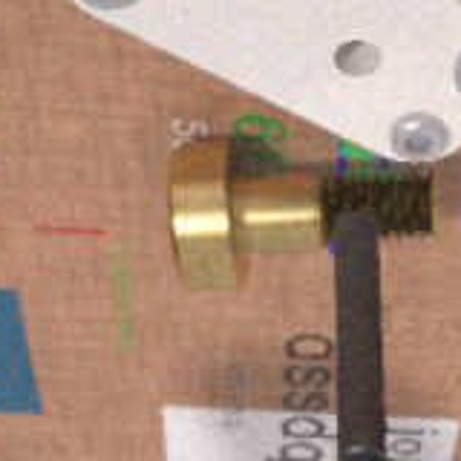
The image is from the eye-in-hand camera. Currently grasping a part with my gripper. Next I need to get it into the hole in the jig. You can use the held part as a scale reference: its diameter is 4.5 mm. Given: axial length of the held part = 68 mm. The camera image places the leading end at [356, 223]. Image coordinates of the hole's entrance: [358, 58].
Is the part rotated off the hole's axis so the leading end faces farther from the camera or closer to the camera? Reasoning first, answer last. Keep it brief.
If it were straight, the part would be seen about 50° from end-on
It's seen about 44° from end-on
Its back end leans 50 - 44 = 6° closer to the camera, so its leading end points farther from the camera
Answer: Farther

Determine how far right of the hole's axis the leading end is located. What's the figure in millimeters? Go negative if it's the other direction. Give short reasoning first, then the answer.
Leading end at [356, 223], hole at [358, 58]
Gap along the axis ≈ 22.2 mm
Pushed straight in, it lands at [357, 60]
Its miss has a component of 0.9 px left
Scale that way ≈ 9.26 px/mm
Offset = 0.9 / 9.26 = 0.1 mm
Answer: -0.1

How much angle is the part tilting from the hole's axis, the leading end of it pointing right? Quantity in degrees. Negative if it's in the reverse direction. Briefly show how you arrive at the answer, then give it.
Leading end at [356, 223]
20 mm back along its center line: [360, 375]
If it were straight, that would be at [354, 389]
The difference has a component of 5.1 px right
At about 10.52 px/mm, that's 5.1 / 10.52 = 0.5 mm
Its back end leans asin(0.5 / 20) = 1° that way, so its leading end points left
Answer: -1

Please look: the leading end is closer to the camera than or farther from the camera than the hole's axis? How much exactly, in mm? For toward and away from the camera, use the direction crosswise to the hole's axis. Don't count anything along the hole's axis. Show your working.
Leading end at [356, 223], hole at [358, 58]
Gap along the axis ≈ 22.2 mm
Pushed straight in, it lands at [357, 60]
Its miss has a component of 1.6 px farther from the camera
Scale that way ≈ 7.05 px/mm
Offset = 1.6 / 7.05 = 0.2 mm
Answer: 0.2 mm farther
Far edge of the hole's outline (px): [357, 77]
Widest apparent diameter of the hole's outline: 49 px
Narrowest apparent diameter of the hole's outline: 37 px
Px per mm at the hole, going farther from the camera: 7.1
